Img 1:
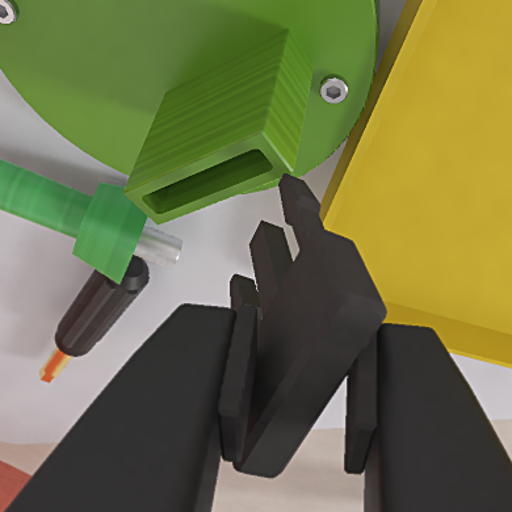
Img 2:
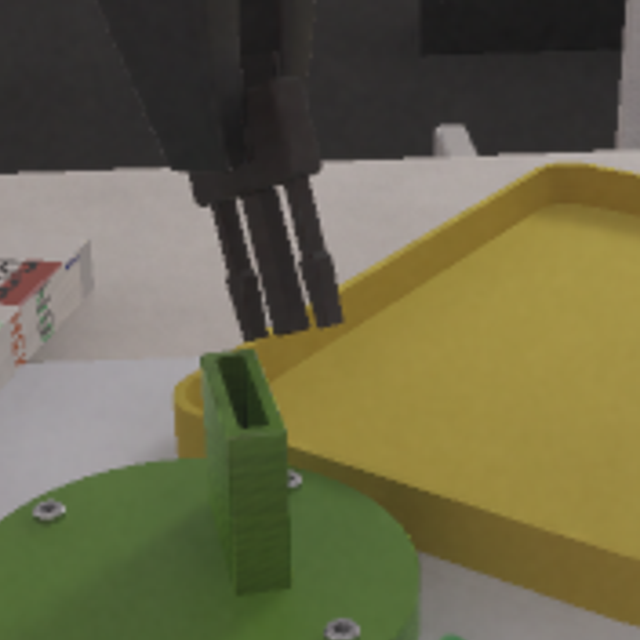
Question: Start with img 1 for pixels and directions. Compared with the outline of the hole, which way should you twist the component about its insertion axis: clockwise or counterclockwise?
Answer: Twist it clockwise.

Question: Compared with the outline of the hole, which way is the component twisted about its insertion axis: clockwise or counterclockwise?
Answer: It's twisted counterclockwise.

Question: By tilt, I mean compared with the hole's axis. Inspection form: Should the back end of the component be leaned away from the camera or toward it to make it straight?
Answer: The back end should be leaned 23.4° away from the camera.

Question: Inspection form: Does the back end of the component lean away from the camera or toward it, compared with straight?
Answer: The back end leans 23.4° toward the camera.

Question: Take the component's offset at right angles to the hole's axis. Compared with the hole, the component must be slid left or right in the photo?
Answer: Left

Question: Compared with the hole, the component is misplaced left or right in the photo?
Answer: Right

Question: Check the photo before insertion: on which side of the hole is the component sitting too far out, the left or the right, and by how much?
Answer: The right, 13.2 mm

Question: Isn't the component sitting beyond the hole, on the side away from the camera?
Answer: Yes

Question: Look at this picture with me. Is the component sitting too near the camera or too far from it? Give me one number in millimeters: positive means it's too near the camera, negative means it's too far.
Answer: -1.8 mm

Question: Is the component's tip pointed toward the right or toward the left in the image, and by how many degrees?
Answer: Toward the left, 10.3°

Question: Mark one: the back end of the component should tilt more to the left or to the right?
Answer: left

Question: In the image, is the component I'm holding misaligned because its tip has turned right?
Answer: No

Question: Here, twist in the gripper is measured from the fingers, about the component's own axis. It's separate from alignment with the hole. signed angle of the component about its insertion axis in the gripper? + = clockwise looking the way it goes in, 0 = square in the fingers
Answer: +22.5°

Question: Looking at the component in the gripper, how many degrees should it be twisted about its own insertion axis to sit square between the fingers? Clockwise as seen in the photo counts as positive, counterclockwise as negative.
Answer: -22.5°

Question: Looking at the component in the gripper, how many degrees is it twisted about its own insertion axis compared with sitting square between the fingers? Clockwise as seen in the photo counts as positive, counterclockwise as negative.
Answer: 22.5°
